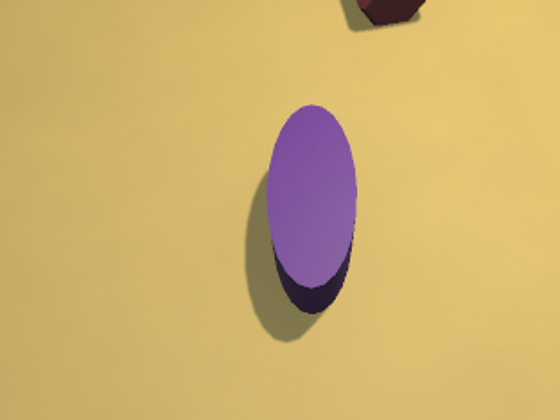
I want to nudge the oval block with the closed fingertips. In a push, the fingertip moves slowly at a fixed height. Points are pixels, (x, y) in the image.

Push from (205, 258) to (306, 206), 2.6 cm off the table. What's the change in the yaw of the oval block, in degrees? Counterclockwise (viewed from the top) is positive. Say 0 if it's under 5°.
0

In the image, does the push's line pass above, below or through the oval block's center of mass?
Through it

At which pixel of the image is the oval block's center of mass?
(312, 207)

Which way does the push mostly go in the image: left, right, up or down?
right
